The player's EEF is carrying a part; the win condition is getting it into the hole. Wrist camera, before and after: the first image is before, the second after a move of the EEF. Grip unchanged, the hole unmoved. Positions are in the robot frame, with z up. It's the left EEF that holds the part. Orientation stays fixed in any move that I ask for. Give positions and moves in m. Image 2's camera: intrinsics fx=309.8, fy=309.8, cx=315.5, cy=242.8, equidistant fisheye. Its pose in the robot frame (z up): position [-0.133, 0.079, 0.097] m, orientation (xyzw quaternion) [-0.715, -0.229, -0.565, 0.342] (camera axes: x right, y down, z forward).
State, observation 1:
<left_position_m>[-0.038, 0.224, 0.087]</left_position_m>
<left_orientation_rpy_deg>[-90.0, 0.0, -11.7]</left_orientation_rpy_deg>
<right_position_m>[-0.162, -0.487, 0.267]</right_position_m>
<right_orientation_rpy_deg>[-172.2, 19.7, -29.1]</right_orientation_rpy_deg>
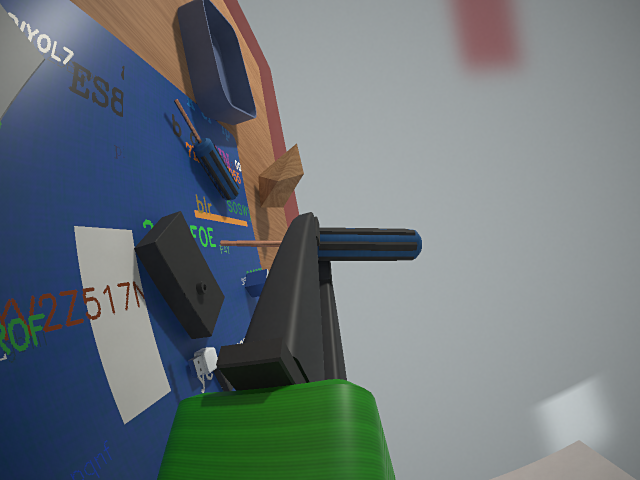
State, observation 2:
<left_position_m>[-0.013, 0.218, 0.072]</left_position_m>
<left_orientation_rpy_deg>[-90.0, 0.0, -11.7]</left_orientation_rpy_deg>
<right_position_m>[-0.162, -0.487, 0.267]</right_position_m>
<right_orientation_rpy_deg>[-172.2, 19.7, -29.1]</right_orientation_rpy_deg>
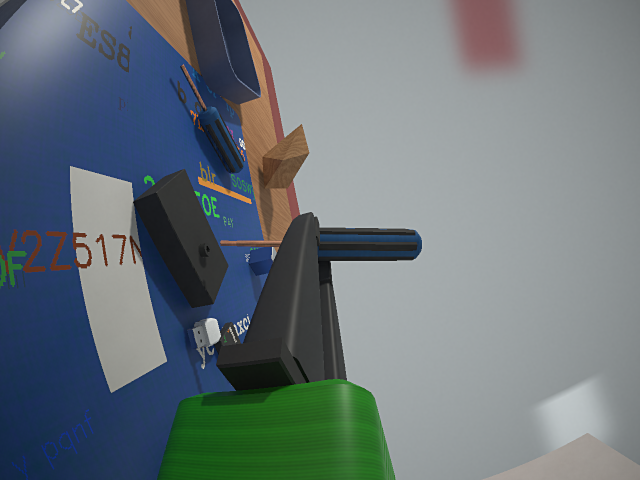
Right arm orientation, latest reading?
[-172.2, 19.7, -29.1]

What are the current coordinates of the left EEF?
[-0.013, 0.218, 0.072]

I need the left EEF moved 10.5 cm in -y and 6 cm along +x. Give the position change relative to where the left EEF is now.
[0.060, -0.105, 0.000]
